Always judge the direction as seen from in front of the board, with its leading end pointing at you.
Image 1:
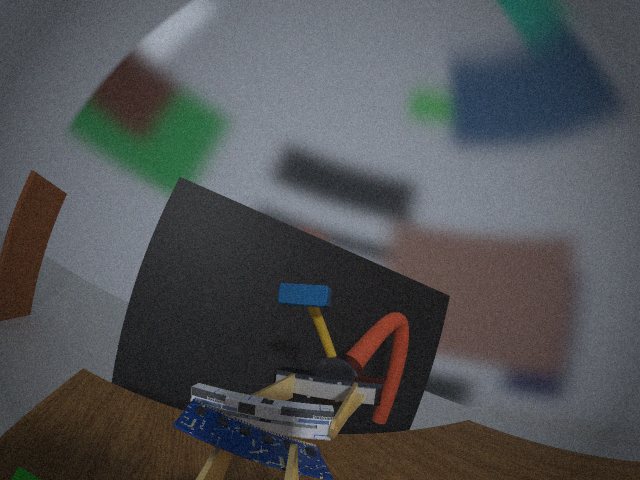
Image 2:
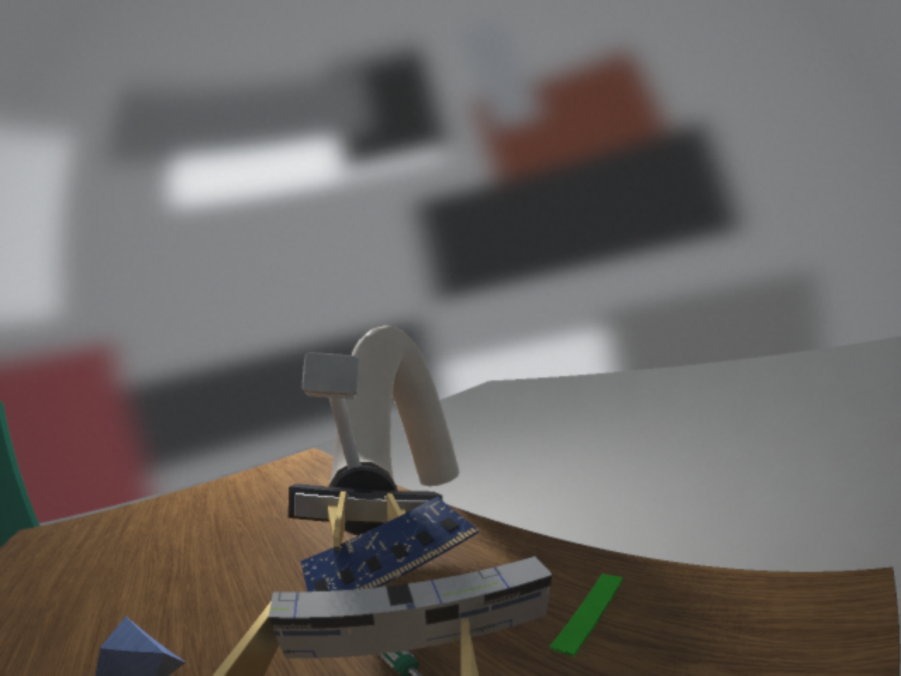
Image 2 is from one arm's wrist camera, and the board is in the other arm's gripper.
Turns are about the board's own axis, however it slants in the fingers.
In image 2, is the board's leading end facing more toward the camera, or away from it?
Toward
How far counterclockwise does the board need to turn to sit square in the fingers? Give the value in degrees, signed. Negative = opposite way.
-25
